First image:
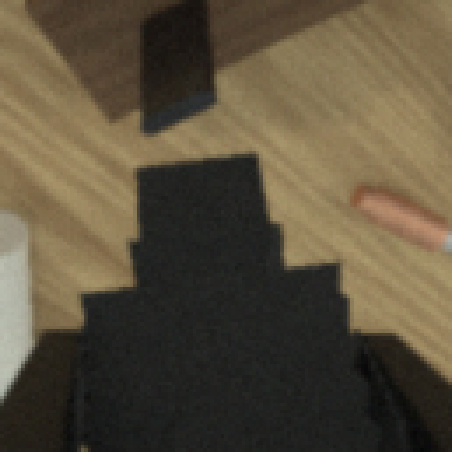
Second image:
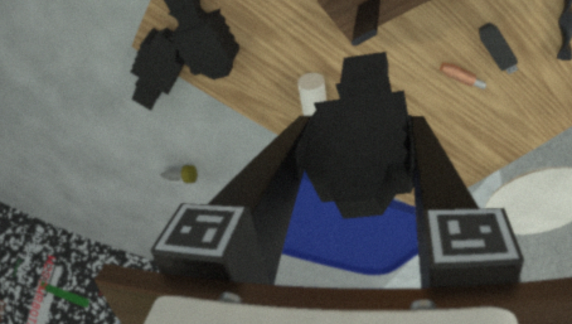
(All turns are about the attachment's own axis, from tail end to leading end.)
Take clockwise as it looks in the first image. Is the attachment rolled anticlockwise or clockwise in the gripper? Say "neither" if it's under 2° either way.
anticlockwise
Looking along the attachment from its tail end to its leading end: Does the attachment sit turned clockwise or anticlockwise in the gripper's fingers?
anticlockwise
